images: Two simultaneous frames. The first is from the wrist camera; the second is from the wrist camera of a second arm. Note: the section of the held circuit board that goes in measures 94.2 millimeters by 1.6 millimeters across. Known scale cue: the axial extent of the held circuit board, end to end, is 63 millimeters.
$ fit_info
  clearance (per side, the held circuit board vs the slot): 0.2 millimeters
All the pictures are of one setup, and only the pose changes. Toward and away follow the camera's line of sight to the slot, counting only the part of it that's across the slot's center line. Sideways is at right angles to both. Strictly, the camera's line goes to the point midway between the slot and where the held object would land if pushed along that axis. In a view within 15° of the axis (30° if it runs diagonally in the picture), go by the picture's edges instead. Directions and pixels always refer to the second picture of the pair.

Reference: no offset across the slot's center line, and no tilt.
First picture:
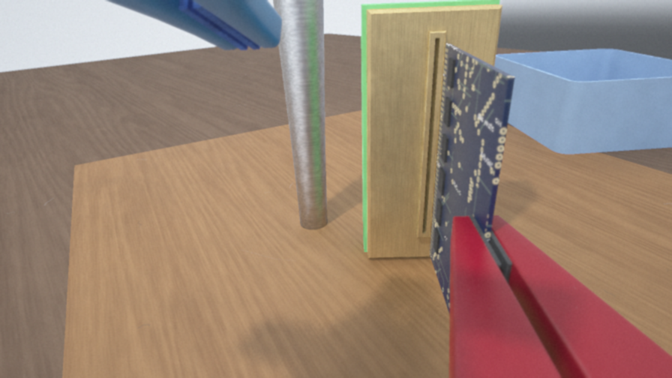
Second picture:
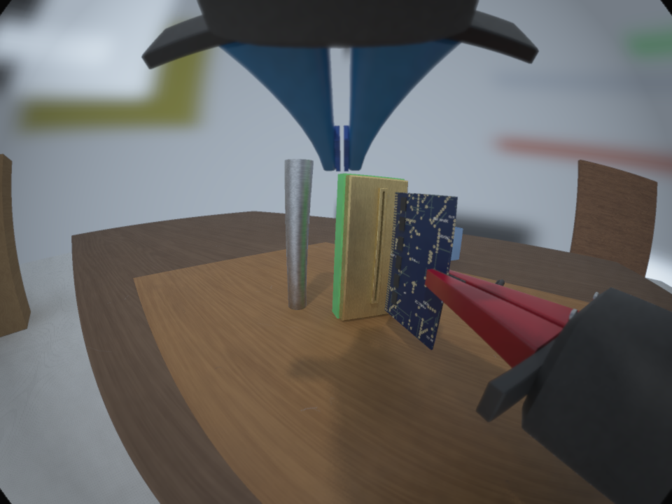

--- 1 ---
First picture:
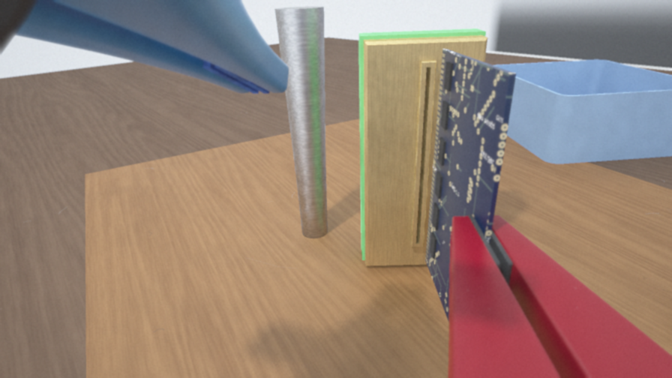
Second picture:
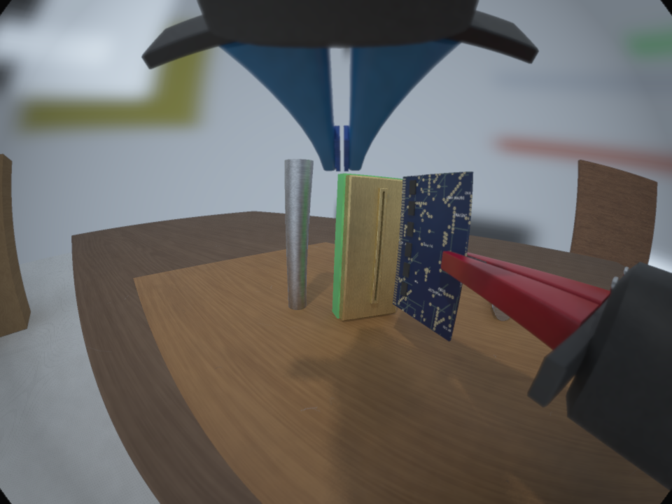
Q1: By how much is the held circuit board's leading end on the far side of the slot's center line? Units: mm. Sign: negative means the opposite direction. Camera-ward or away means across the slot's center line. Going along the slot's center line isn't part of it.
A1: -5
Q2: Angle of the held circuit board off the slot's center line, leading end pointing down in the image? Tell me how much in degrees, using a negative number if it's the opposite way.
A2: 2.7
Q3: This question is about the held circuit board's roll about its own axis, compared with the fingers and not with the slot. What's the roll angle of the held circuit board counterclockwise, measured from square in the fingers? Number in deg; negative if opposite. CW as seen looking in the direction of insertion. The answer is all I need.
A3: -1.0
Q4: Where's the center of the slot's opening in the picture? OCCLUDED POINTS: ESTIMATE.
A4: [379, 248]

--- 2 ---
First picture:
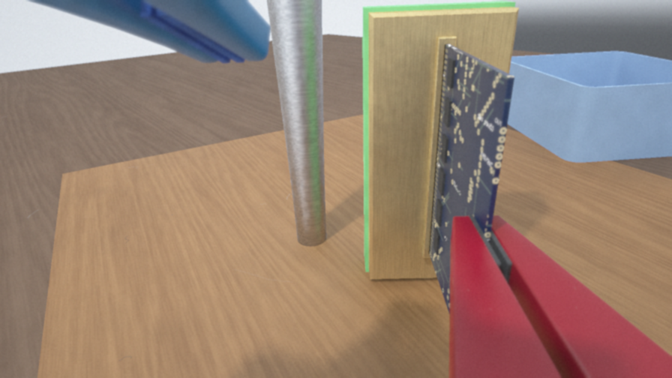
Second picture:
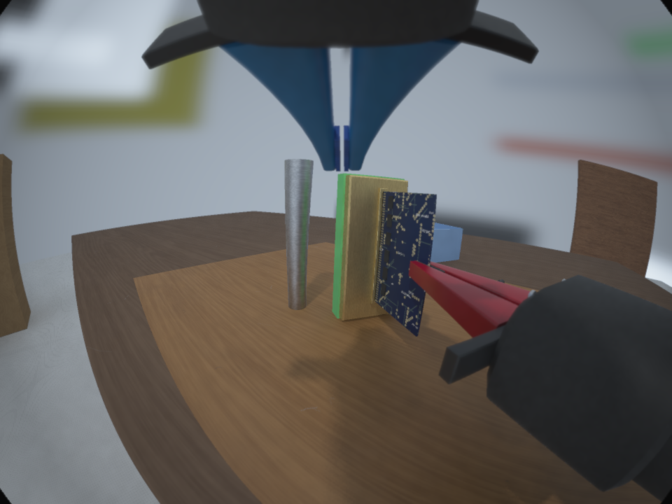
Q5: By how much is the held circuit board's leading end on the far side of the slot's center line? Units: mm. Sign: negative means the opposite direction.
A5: 0
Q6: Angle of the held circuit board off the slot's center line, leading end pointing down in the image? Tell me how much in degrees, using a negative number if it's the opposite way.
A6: 0.2
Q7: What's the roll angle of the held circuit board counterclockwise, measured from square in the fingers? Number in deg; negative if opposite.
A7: 0.0
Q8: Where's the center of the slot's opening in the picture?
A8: [379, 248]

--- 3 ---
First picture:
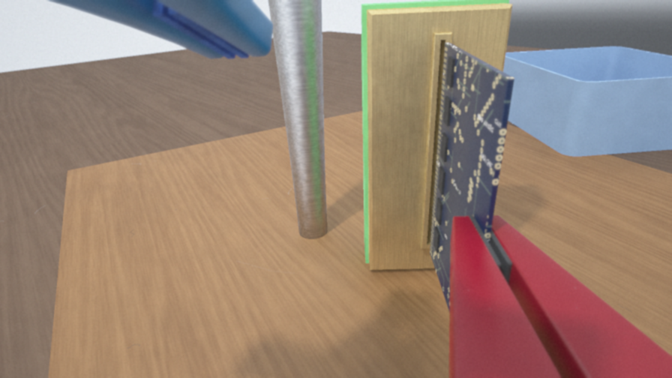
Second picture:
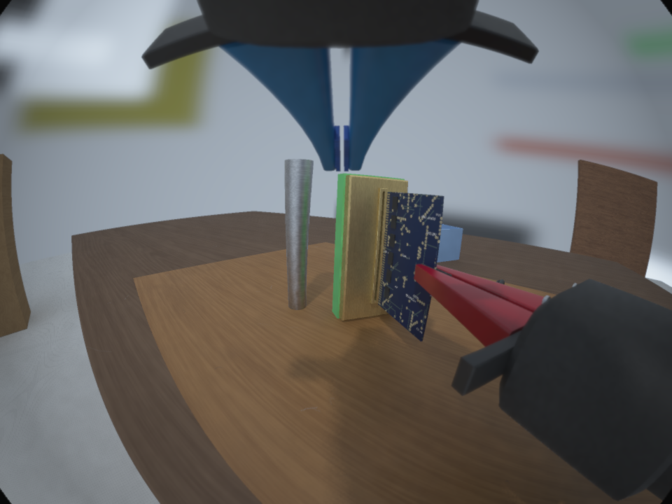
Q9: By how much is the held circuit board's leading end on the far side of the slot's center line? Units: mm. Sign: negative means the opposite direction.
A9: 0
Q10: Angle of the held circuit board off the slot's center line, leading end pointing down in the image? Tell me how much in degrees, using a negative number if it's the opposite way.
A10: -0.1
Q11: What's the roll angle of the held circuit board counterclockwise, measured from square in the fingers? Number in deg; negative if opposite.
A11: 0.3
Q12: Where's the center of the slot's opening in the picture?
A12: [379, 248]
